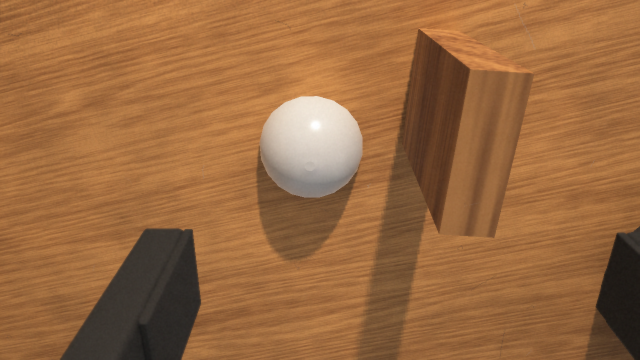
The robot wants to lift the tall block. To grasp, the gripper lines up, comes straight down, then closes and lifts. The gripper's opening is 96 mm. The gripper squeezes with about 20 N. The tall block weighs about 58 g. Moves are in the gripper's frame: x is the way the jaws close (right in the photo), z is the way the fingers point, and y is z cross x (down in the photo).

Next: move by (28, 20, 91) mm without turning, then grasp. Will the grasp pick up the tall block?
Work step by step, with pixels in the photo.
Open fingertips: (318, 184) and (548, 186)
Their height above the table: 48 mm
Way in: clear.
The fingers overlap it by 42 mm from their tips.
Width at the pads: 19 mm
Once gripped, the pads press on it head-on.
Weight: about 58 g
Center of mass: (450, 117), 25 mm horizontally from the middle of where it's gripped
The pads can hold that.
Answer: Yes.

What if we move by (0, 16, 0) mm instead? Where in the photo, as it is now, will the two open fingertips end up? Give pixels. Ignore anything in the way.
(203, 320) and (589, 323)

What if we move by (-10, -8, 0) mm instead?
(150, 236) and (569, 239)

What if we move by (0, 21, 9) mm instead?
(213, 311) and (568, 315)

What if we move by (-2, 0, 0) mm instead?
(191, 266) and (598, 270)
